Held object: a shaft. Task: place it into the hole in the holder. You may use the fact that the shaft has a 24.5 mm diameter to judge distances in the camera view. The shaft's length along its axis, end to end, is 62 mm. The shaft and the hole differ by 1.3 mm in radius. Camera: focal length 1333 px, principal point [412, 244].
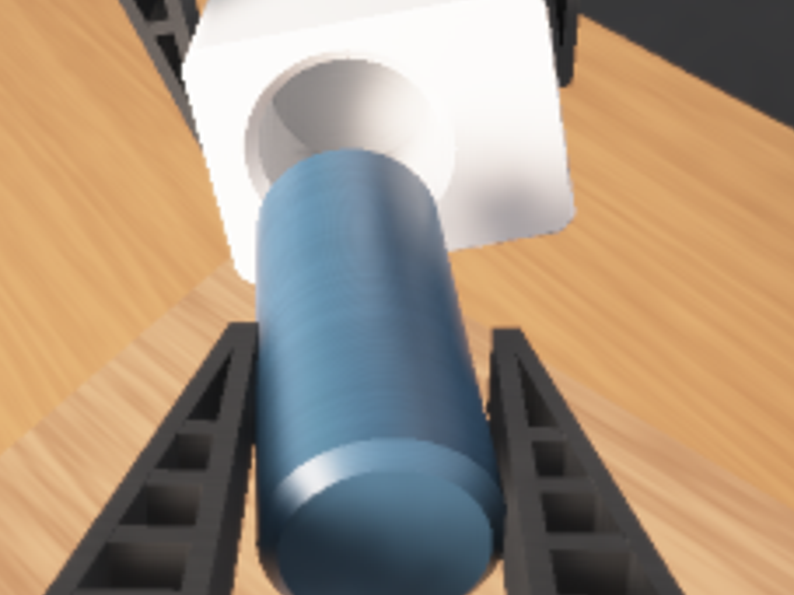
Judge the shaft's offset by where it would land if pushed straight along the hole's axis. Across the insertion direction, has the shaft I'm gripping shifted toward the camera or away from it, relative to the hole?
It has shifted away from the camera.

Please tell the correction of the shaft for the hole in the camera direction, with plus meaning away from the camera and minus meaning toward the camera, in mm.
-2 mm

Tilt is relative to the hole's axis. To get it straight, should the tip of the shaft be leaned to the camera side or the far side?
Lean it 4° to the far side.

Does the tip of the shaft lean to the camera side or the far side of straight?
It leans to the camera side, by 4°.

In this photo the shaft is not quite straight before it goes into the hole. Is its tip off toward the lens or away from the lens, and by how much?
Toward the lens, 4°

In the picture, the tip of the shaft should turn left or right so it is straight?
right

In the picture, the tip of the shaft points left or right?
left

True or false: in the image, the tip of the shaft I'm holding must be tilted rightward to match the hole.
True
